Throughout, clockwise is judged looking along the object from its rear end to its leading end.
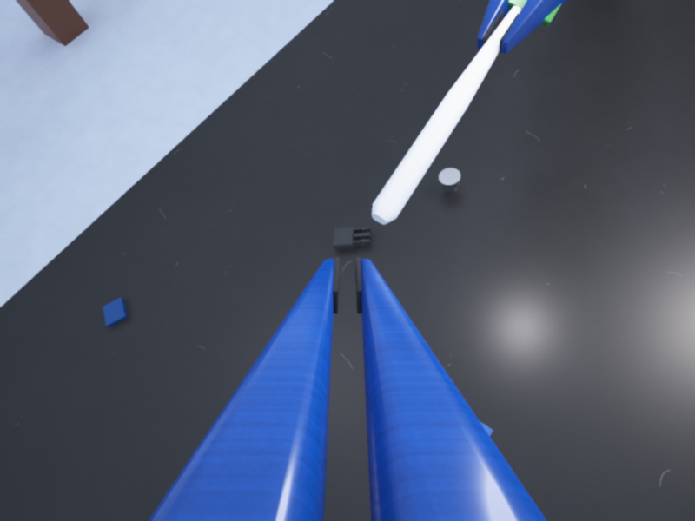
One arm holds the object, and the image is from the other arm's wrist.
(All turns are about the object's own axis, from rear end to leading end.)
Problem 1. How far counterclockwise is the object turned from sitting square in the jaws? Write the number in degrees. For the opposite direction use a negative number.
21
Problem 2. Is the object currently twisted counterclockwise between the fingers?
Yes
